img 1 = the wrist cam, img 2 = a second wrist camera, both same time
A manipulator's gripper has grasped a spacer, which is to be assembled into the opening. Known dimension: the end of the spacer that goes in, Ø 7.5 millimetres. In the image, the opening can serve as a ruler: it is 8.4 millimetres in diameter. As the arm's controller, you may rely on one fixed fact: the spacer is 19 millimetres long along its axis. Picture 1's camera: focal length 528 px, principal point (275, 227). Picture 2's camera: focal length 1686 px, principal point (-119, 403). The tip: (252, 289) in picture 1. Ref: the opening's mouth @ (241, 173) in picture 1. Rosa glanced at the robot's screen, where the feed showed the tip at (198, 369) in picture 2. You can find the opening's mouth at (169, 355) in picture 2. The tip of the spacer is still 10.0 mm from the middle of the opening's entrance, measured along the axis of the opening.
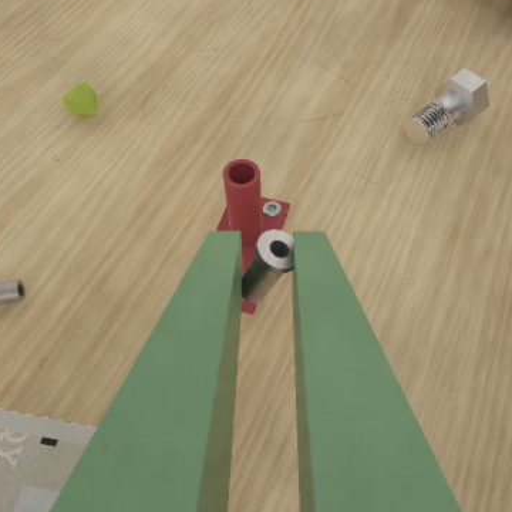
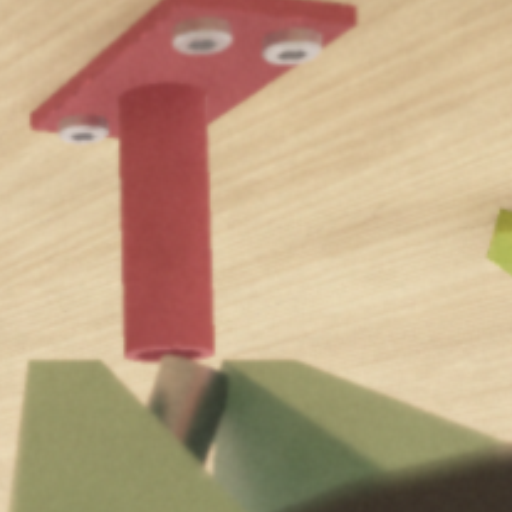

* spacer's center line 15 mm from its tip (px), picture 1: (273, 257)
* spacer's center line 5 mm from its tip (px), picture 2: (182, 416)
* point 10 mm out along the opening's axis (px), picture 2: (171, 433)
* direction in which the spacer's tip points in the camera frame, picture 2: [0.34, -0.93, 0.09]
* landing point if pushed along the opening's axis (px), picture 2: (195, 271)
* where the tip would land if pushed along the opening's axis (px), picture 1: (254, 306)
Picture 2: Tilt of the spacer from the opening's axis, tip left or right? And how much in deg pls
right, 20°
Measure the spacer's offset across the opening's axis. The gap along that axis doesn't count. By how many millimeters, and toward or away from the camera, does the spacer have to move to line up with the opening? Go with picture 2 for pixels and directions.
44.8 mm away from the camera.
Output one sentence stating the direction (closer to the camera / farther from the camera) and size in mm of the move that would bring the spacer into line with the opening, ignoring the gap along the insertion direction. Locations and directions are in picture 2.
Move it 44.8 mm farther from the camera.
